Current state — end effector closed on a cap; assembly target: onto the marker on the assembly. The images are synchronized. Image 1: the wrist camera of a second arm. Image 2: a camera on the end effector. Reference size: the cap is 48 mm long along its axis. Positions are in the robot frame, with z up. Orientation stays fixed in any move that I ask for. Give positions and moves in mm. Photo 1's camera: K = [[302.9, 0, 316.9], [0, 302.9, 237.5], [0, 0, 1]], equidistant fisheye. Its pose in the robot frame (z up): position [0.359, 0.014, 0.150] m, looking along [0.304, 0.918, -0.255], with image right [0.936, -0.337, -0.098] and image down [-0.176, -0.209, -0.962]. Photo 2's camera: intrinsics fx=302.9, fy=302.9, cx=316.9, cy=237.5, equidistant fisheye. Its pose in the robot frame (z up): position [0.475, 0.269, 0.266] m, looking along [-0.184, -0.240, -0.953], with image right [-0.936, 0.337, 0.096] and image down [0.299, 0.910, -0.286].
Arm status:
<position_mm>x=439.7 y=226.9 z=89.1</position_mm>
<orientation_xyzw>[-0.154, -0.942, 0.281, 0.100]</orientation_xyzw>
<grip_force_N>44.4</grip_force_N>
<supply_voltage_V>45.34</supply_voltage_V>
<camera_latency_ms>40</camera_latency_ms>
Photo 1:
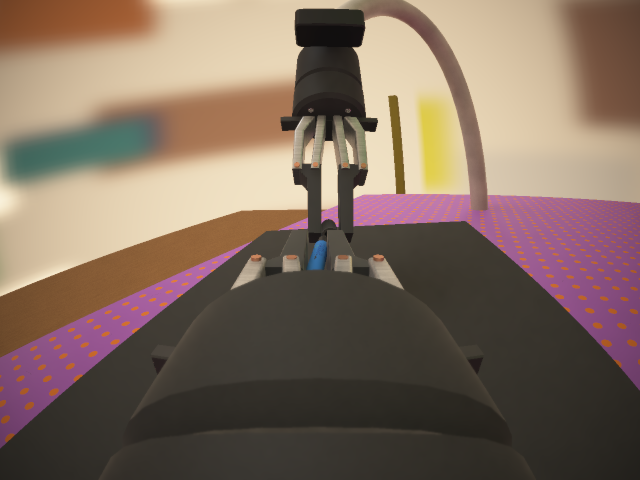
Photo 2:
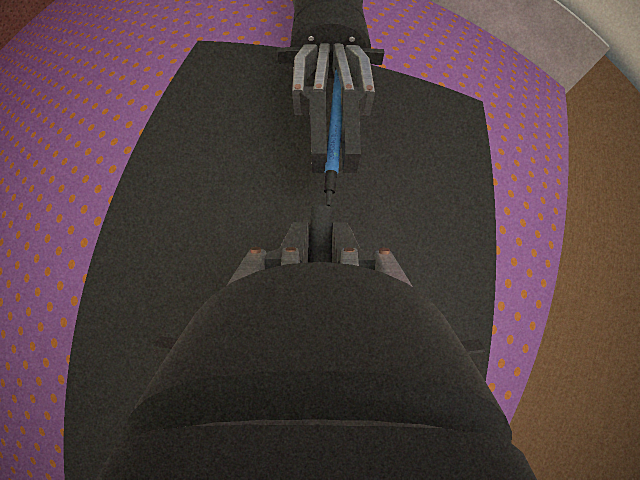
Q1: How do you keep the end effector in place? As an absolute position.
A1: x=439.7 y=226.9 z=89.1
